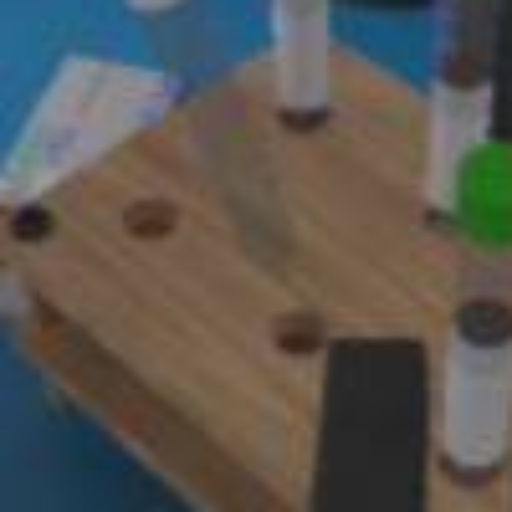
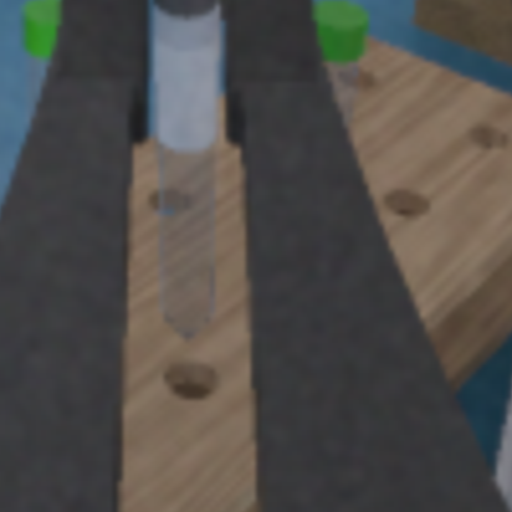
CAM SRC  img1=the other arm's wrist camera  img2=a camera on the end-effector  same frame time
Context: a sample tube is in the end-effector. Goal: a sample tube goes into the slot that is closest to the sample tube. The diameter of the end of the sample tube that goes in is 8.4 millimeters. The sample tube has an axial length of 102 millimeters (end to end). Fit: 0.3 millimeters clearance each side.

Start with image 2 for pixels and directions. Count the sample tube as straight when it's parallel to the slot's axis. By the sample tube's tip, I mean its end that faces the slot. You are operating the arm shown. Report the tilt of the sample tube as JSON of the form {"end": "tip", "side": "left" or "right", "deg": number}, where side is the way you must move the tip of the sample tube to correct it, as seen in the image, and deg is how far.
{"end": "tip", "side": "left", "deg": 2.2}

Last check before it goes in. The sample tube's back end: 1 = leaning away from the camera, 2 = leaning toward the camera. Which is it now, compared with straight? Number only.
2

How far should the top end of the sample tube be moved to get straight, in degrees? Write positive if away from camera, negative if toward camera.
+16.4°

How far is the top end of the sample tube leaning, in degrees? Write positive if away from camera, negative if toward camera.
-16.4°

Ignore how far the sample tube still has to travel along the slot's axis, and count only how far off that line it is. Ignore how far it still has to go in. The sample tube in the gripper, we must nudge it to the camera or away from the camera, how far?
Away from the camera, 2 mm.
